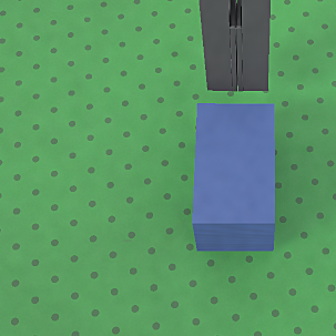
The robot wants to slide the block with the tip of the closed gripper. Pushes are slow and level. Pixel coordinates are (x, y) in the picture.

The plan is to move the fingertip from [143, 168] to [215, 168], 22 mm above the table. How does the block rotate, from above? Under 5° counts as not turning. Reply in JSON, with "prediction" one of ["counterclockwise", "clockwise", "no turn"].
{"prediction": "no turn"}
